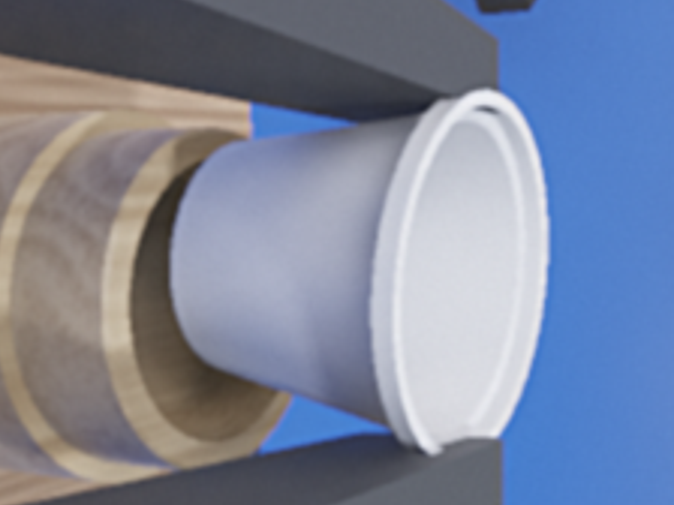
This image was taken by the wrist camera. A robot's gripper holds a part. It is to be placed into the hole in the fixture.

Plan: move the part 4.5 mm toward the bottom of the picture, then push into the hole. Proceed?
No. Tilt the part's back end 4° toward the top of the picture, pivoting on its leading end. Then make that move, and push it straight in.
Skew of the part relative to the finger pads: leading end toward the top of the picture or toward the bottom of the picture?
Up
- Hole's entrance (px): (224, 299)
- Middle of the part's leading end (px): (242, 255)
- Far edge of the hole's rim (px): (301, 300)
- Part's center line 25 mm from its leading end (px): (469, 278)
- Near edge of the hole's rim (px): (128, 299)
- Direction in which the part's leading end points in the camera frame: [-0.91, -0.10, 0.41]
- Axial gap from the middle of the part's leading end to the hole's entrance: 2.2 mm
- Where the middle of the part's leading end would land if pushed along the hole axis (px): (224, 255)
